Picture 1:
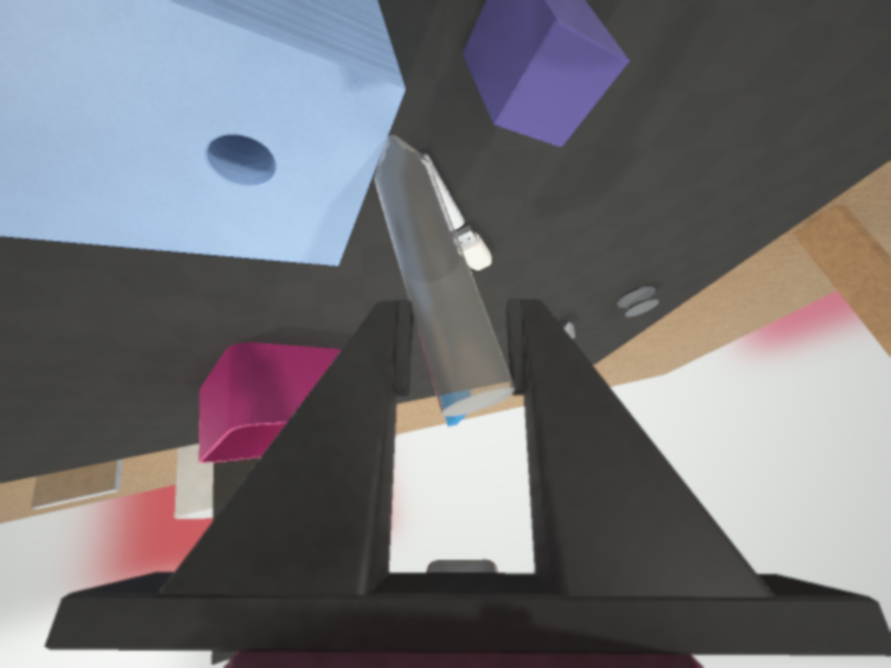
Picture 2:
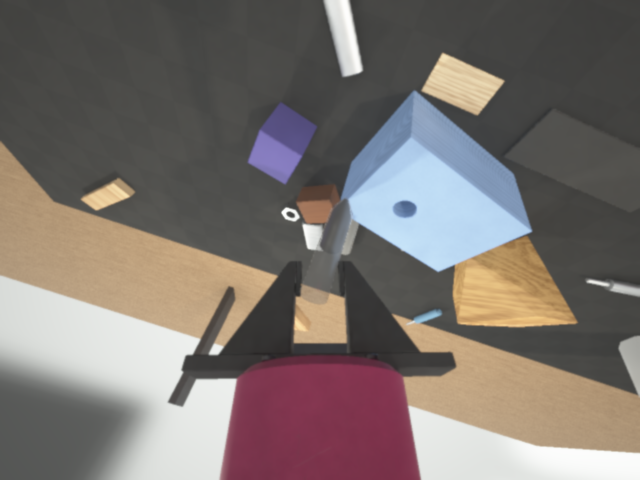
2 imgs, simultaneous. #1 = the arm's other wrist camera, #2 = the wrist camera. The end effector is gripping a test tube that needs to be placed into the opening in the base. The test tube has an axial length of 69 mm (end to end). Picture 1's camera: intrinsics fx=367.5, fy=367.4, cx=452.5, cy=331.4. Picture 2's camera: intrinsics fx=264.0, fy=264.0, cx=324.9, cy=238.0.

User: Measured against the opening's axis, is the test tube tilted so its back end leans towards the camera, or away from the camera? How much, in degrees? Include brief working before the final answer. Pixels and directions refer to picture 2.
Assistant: Tip at (346,199)
50 mm back along its center line: (324,263)
If it were straight, that would be at (328,264)
The difference has a component of 0.1 px towards the camera
At about 1.07 px/mm, that's 0.1 / 1.07 = 0.1 mm
Its back end leans asin(0.1 / 50) = 0° that way
Final answer: 0°
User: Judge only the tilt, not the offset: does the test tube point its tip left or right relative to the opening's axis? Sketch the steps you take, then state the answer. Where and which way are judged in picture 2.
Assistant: Tip at (346,199)
50 mm back along its center line: (324,263)
If it were straight, that would be at (328,264)
The difference has a component of 4.0 px left
At about 1.93 px/mm, that's 4.0 / 1.93 = 2.1 mm
Its back end leans asin(2.1 / 50) = 2° that way, so its tip points right
Final answer: Right
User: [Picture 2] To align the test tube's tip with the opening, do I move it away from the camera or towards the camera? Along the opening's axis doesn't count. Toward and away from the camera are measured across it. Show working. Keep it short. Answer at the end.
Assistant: Picture 2: tip at (346,199), opening at (404,209)
Picture 1: tip at (392,141), opening at (243,163)
Let g be the gap along the axis, d the offset away from picture 2's camera, and s the offset to the right in picture 2
s ≈ -36.3 mm
In picture 2 it looks -5.0 mm out along the axis: 0.69 g + 0.71 d + 0.11 s = -5.0
In picture 1 it looks -10.9 mm out along the axis: 0.65 g - 0.67 d + 0.37 s = -10.9
Solving: g = 1.2 mm, d = -2.6 mm
Final answer: Away
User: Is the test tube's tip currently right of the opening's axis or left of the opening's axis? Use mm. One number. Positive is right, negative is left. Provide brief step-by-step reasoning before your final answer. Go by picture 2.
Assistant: Tip at (346,199), opening at (404,209)
Gap along the axis ≈ 1.2 mm
Pushed straight in, it lands at (346,198)
Its miss has a component of 59.0 px left
Scale that way ≈ 1.62 px/mm
Offset = 59.0 / 1.62 = 36.4 mm
Final answer: -36.4
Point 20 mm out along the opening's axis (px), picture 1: (245,226)
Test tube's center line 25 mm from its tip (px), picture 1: (416,216)
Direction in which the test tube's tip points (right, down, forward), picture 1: [-0.29, -0.87, 0.39]
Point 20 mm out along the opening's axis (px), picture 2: (402,234)
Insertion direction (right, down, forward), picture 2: [0.23, -0.76, 0.61]
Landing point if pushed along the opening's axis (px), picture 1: (391,138)
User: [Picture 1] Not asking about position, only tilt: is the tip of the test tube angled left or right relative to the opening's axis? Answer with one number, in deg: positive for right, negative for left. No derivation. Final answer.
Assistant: -2
